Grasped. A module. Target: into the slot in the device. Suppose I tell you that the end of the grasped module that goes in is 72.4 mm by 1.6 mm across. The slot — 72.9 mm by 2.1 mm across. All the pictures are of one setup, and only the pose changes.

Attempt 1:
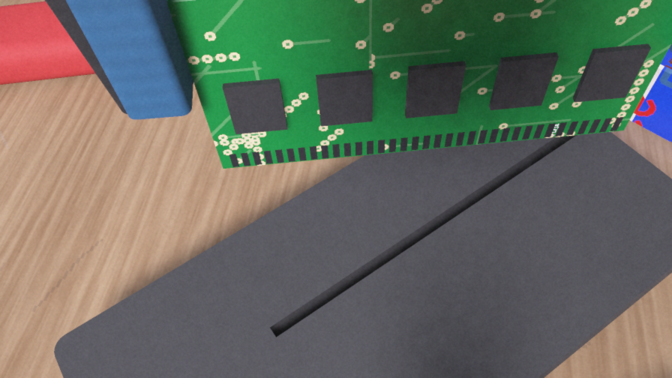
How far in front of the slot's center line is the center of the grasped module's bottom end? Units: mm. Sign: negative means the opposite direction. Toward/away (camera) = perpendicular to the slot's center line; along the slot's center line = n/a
-8.3
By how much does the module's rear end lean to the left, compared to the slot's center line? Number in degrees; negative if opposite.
0
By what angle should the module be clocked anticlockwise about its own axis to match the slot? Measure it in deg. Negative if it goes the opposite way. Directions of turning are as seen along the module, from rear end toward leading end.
30
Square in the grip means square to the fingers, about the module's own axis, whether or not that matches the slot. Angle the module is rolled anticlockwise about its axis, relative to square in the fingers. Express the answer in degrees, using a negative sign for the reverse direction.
0
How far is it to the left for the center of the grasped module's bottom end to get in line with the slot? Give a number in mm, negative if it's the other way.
-4.7
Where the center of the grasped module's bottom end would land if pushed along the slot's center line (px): x=419, y=182

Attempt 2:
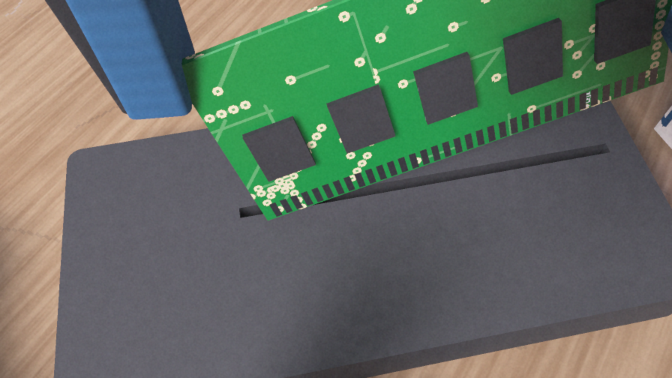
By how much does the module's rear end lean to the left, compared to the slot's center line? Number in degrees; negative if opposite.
19
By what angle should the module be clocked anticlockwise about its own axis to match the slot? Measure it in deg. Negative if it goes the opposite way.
-1
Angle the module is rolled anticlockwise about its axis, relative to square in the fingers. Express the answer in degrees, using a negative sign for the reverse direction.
5
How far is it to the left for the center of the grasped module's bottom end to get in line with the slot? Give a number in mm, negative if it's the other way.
3.7
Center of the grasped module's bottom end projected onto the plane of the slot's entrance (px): x=448, y=179

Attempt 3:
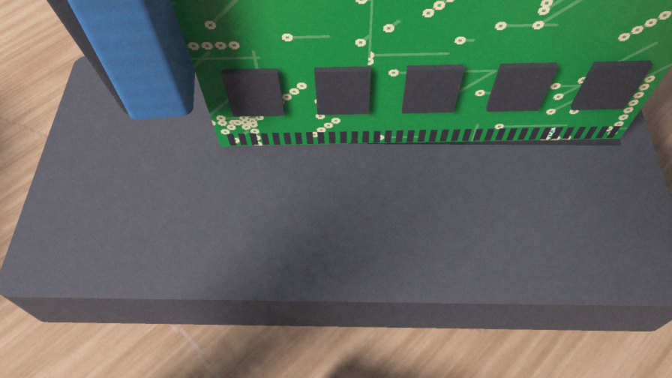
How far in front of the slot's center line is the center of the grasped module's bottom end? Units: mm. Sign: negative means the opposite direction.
0.1
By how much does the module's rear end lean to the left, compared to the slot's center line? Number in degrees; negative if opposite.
0
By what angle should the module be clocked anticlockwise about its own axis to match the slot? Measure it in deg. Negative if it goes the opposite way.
-2
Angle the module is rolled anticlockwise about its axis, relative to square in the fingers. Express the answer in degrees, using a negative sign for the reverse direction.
-4
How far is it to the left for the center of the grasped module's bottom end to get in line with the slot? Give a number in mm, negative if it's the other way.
0.1
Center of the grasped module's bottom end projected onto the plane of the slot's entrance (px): x=418, y=140
